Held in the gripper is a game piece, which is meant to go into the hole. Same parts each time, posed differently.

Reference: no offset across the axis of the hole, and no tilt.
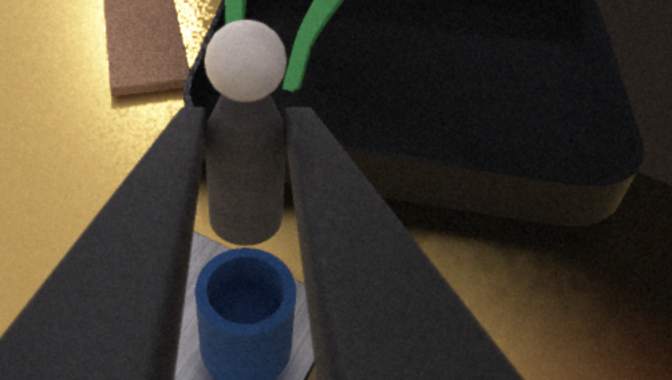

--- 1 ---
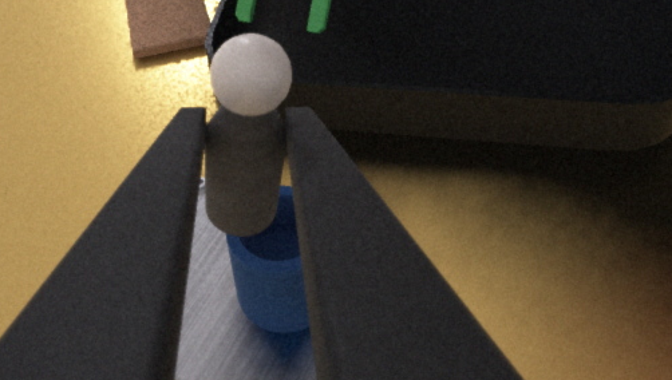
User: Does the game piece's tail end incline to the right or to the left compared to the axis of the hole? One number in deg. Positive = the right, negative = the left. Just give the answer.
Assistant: 7
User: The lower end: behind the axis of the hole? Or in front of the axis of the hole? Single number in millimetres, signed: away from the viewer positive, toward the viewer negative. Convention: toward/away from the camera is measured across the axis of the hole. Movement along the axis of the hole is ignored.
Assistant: -0.5
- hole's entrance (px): [278, 226]
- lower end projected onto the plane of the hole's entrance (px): [245, 232]

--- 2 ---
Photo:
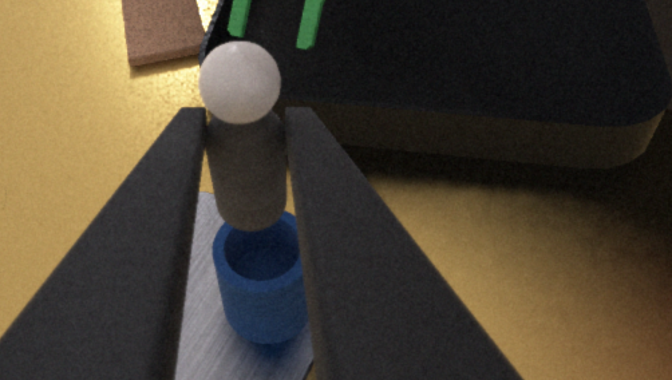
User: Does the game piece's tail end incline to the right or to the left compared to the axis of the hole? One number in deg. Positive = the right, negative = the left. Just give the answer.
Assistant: 1
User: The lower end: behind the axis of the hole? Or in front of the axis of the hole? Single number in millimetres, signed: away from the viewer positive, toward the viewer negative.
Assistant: -1.6
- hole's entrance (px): [261, 246]
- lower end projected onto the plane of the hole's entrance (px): [258, 252]

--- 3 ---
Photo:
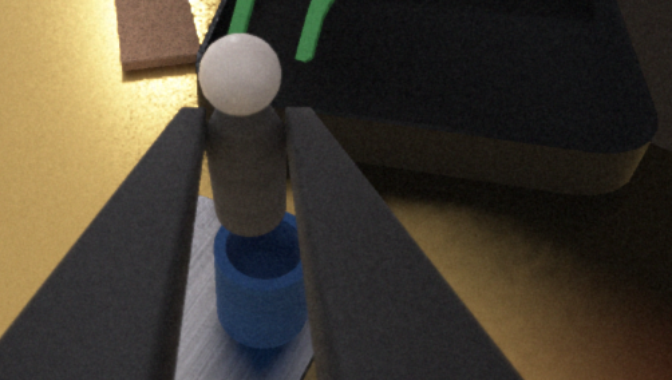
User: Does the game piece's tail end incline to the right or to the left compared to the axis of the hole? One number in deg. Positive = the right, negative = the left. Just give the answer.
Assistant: -3
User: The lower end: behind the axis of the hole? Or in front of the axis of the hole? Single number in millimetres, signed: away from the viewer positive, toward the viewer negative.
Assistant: -3.5
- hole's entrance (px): [264, 246]
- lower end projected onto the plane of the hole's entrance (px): [250, 256]

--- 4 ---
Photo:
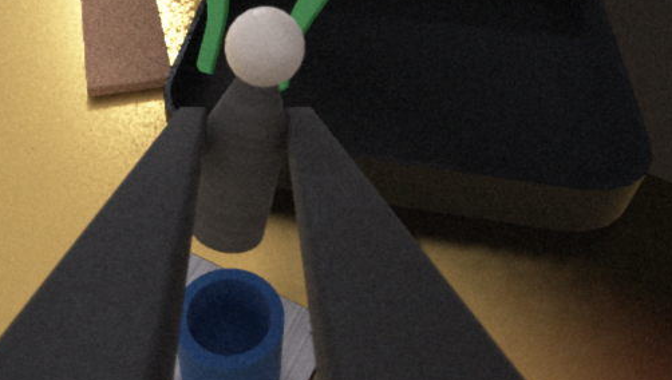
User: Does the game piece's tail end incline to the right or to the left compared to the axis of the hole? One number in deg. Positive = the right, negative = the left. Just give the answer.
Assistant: 11
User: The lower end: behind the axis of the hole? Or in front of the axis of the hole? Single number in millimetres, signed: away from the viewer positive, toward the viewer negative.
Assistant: 8.7
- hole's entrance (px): [229, 315]
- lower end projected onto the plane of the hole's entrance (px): [228, 284]

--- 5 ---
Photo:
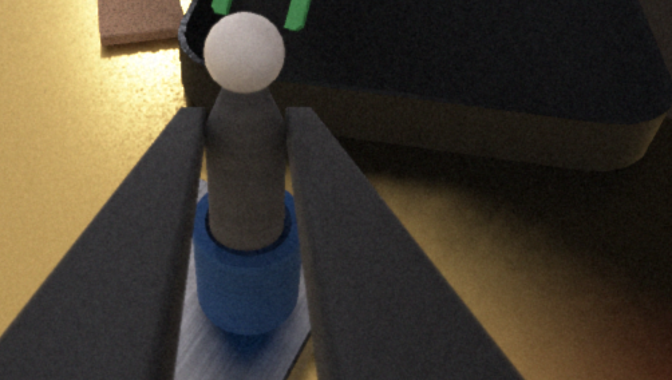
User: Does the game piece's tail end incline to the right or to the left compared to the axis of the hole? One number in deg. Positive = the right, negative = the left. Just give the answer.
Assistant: -1
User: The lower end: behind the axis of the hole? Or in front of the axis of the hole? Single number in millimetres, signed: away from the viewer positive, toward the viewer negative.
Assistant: -2.7
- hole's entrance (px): [248, 220]
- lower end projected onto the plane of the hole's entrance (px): [246, 229]

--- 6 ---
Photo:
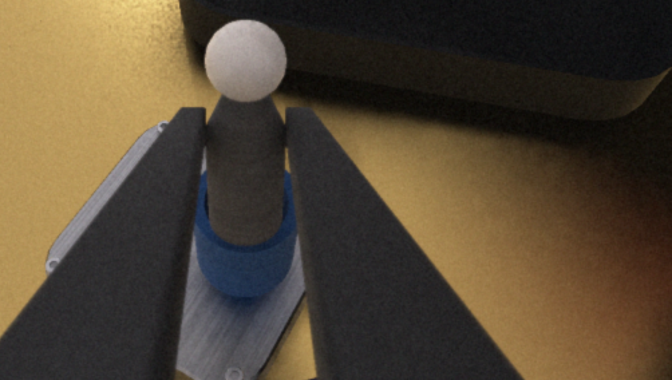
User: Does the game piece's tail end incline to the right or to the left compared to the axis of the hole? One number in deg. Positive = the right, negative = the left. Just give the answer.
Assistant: -1
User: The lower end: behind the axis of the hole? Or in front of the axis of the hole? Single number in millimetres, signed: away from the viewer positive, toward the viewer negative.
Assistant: -5.5
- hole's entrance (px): [246, 201]
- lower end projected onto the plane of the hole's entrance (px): [245, 221]

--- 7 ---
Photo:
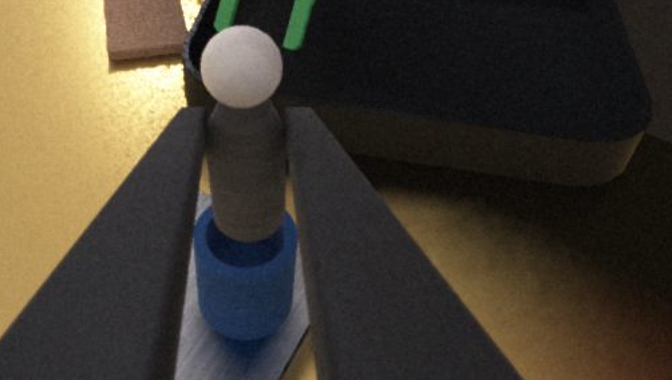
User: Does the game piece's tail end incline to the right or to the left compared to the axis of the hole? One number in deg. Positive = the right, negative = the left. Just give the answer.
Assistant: -2
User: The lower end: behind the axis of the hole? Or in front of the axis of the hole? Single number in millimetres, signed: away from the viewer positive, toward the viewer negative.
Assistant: -4.5
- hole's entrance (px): [245, 234]
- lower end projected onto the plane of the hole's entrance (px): [249, 248]
